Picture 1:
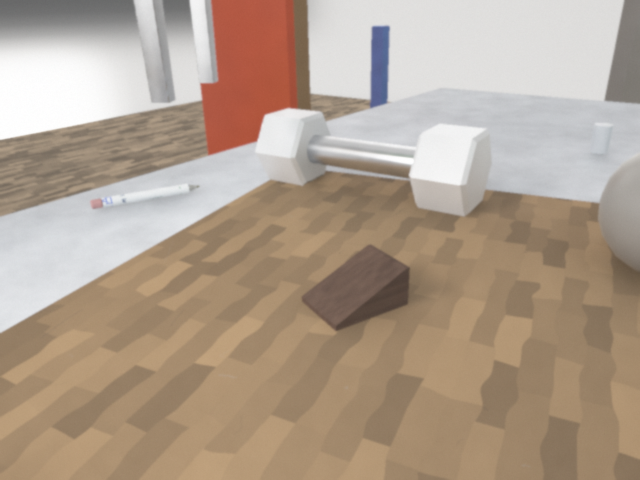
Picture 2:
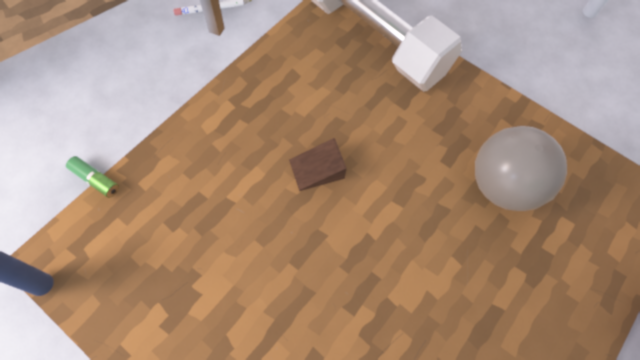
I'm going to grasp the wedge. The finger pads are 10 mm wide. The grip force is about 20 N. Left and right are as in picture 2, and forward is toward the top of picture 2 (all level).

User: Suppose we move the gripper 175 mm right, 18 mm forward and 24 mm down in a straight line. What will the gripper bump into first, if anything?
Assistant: Nothing
